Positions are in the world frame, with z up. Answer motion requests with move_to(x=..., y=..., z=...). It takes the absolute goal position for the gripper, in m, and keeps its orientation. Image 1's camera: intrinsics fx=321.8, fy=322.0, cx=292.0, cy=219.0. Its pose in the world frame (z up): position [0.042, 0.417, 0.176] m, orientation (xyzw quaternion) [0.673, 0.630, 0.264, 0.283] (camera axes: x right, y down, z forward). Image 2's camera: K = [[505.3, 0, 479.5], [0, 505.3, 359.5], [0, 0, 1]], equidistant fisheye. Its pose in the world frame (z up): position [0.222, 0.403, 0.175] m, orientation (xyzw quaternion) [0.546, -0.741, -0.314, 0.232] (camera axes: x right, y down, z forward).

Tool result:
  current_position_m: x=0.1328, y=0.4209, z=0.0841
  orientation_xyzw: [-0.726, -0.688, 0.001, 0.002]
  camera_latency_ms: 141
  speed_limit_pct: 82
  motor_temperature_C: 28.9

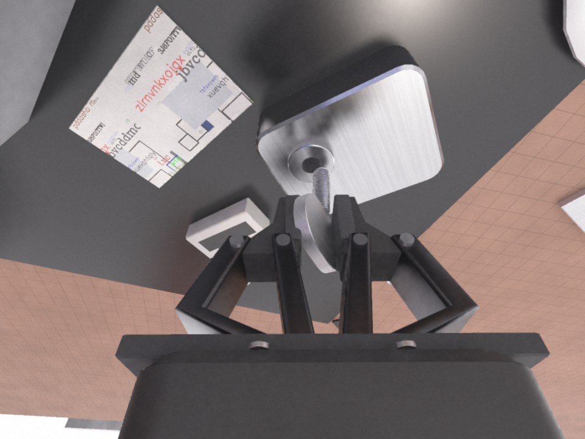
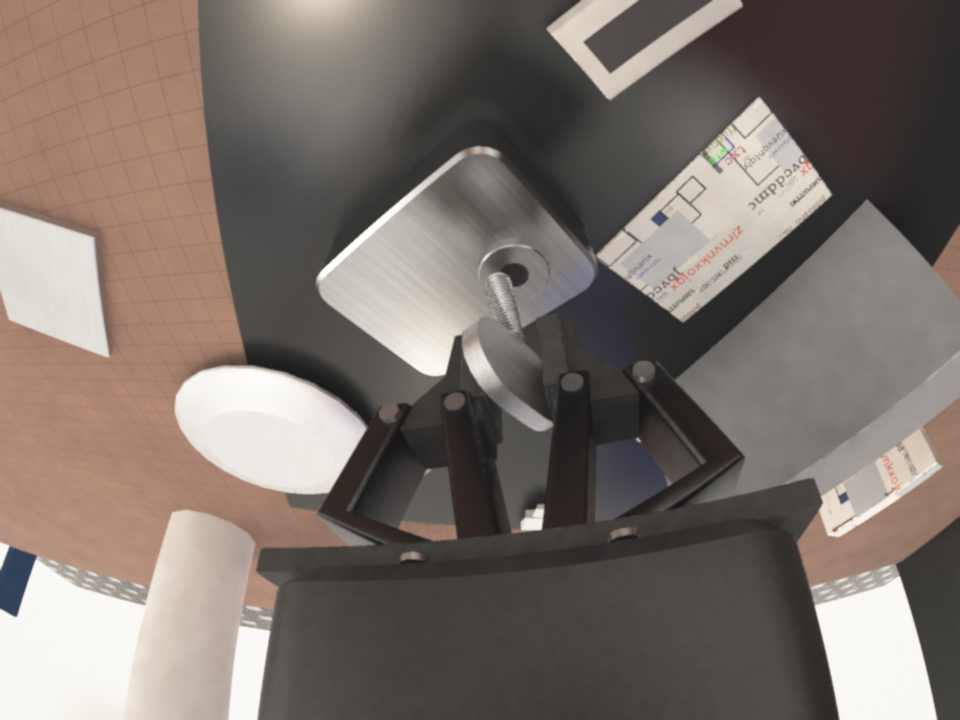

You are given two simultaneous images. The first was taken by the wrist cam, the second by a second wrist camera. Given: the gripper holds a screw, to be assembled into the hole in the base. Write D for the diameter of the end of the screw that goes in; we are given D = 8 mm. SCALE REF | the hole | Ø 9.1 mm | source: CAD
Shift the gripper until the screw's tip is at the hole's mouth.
move_to(x=0.1309, y=0.4163, z=0.0797)
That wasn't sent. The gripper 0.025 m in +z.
move_to(x=0.1328, y=0.4209, z=0.1091)
